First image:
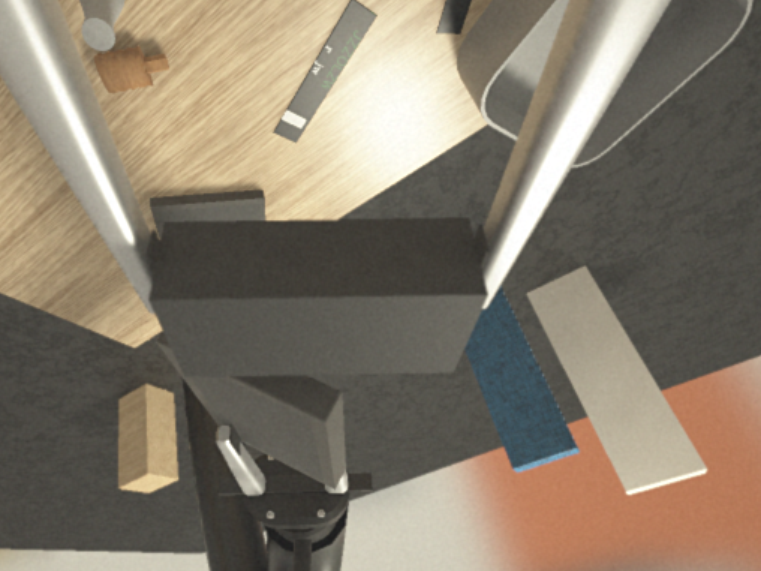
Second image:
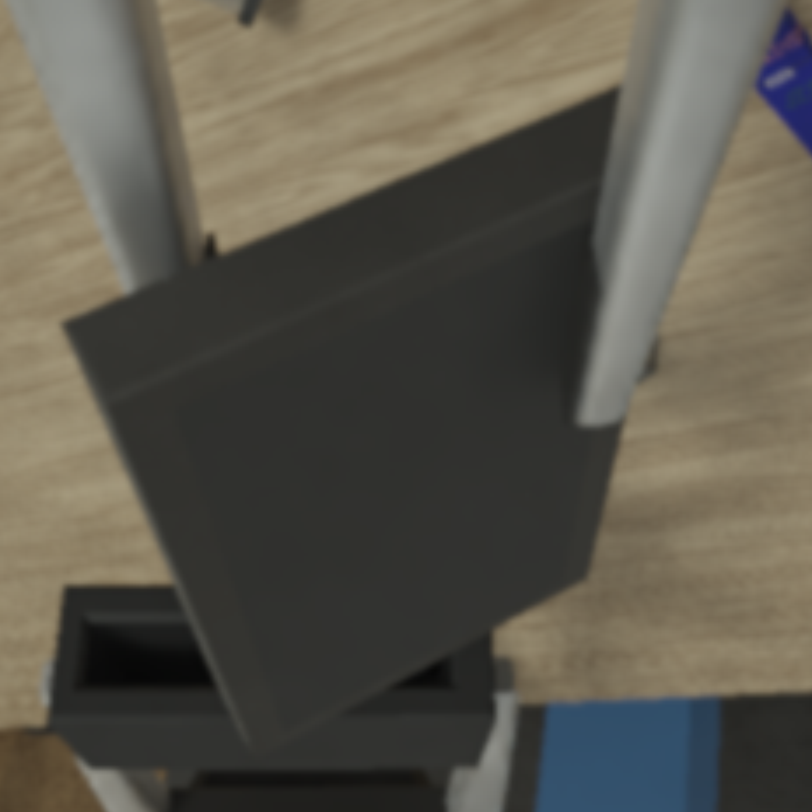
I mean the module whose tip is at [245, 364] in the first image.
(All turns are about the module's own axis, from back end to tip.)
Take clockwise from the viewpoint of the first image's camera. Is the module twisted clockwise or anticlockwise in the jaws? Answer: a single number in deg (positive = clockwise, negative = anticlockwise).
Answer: 29
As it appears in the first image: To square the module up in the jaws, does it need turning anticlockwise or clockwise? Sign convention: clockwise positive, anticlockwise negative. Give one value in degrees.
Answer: -29
